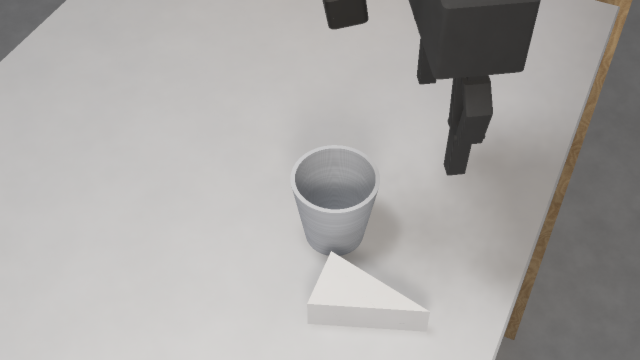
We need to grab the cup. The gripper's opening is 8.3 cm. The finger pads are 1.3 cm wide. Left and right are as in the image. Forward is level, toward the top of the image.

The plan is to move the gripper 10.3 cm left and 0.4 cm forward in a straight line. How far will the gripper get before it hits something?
All the way
